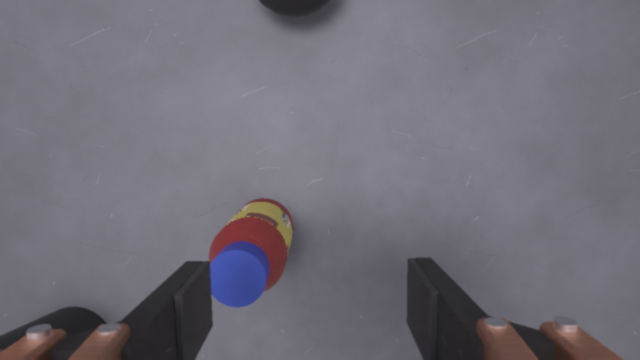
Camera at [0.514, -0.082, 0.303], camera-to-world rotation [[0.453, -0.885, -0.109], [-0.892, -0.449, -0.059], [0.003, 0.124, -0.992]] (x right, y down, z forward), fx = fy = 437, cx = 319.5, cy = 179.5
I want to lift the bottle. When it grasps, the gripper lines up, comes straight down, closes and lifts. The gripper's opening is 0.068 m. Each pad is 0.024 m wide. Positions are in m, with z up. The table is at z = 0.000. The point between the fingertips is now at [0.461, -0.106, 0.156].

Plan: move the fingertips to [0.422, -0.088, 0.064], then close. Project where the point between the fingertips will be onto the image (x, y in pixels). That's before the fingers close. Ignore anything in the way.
[253, 275]

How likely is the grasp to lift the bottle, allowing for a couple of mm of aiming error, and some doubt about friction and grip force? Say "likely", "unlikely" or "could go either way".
likely

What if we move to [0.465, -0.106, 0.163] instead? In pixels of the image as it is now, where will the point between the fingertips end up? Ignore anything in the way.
[315, 287]

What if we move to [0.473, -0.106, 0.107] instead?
[323, 228]

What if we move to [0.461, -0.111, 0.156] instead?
[323, 299]

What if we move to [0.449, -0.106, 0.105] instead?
[300, 272]

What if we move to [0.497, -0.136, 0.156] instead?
[434, 240]

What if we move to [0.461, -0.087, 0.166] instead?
[257, 278]

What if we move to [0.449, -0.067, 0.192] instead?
[156, 319]

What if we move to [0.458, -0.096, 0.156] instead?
[280, 287]
